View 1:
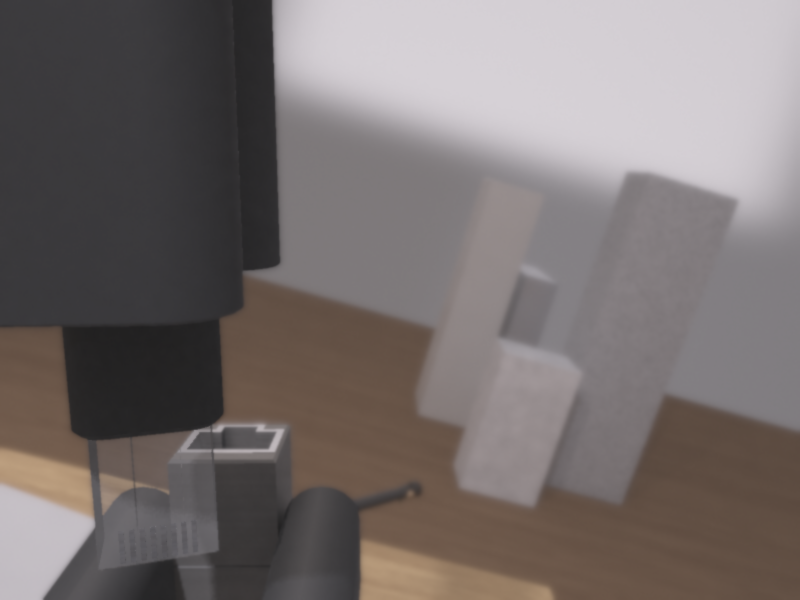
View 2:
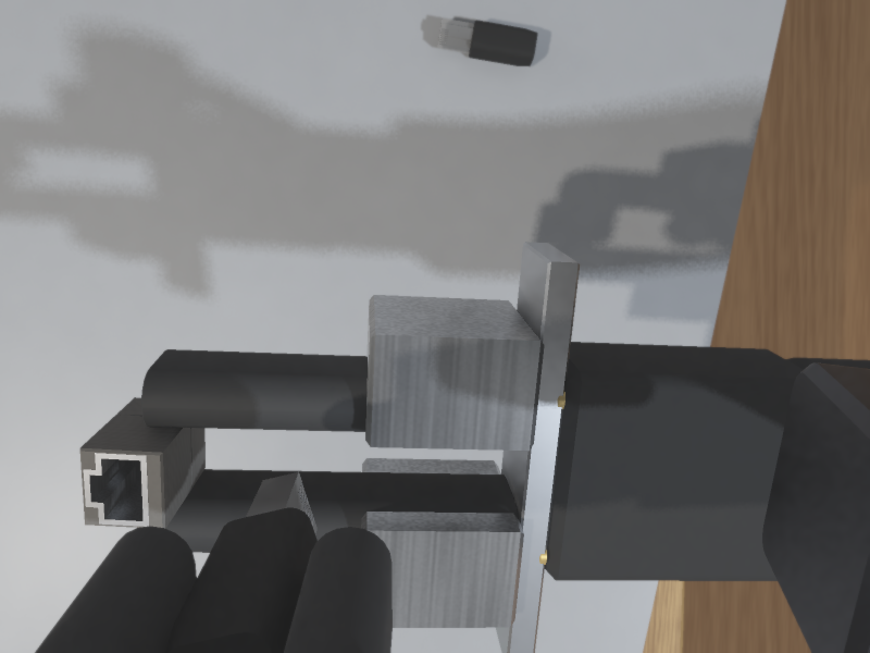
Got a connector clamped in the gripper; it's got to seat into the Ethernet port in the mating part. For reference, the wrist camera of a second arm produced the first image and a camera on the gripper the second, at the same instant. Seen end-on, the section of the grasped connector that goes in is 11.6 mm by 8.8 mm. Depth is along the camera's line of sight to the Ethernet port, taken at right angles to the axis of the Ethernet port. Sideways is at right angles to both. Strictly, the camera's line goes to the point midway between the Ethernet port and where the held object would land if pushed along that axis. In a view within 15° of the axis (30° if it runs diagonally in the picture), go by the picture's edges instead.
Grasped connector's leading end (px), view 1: (160, 545)
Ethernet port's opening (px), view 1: (233, 440)
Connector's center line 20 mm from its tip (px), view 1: (148, 364)
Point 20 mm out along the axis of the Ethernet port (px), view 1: (227, 310)
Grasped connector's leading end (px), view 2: (290, 504)
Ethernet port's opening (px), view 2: (122, 490)
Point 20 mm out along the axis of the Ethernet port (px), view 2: (70, 552)
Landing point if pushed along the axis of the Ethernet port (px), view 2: (291, 503)
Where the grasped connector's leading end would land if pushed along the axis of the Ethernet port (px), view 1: (161, 548)
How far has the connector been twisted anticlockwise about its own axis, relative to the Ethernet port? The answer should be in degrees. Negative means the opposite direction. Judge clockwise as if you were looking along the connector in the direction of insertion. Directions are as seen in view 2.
18
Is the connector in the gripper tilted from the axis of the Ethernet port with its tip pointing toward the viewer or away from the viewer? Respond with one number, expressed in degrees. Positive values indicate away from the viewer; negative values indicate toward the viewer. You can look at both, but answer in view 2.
0
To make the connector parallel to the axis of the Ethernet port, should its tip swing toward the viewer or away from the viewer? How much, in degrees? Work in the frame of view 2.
0°
